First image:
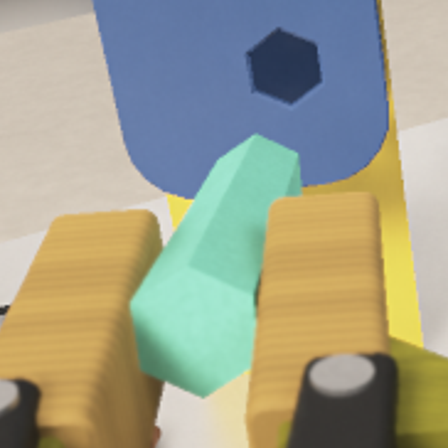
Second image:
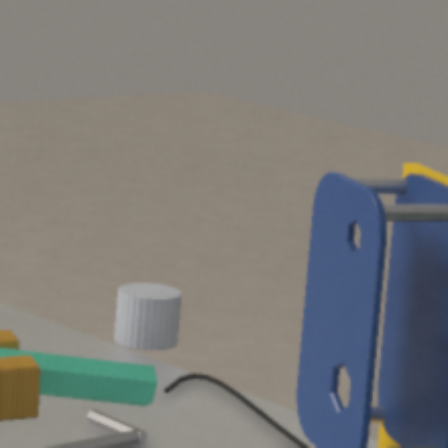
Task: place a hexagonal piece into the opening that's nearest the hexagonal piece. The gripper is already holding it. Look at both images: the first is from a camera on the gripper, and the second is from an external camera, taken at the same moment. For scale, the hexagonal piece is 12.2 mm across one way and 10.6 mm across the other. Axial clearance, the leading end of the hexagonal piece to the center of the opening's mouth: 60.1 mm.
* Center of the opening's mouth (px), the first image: [285, 69]
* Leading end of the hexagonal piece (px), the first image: [260, 179]
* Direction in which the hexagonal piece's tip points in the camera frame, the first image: [0.04, -0.30, 0.95]
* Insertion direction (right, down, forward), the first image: [0.02, -0.41, 0.91]
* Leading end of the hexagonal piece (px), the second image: [149, 386]
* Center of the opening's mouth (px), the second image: [340, 387]
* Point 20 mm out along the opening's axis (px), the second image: [278, 388]
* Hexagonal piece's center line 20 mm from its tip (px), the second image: [84, 378]
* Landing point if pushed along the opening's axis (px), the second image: [340, 382]
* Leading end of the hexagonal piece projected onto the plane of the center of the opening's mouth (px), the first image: [284, 61]
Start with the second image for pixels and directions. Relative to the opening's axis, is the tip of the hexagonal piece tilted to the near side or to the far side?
Far side
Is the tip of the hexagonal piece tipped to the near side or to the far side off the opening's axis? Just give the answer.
Far side
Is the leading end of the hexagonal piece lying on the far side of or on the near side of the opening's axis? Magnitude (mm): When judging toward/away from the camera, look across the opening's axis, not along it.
0.5 mm to the near side
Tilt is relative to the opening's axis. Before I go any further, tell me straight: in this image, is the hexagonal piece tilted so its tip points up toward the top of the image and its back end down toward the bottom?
No
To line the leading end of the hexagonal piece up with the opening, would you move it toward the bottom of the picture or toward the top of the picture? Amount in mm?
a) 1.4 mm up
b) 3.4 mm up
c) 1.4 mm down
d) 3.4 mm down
c
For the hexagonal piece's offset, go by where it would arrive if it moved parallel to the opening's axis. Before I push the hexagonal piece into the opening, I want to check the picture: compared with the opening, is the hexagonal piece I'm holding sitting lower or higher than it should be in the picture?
higher
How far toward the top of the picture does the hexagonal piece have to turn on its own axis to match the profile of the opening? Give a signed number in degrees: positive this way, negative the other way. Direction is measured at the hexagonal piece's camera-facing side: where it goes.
+3
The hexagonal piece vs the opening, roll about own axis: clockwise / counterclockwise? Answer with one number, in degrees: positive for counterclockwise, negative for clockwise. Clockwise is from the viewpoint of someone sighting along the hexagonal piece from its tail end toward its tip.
-3
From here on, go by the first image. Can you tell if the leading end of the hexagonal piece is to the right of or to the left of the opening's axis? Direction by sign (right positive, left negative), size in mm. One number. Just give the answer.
-0.5
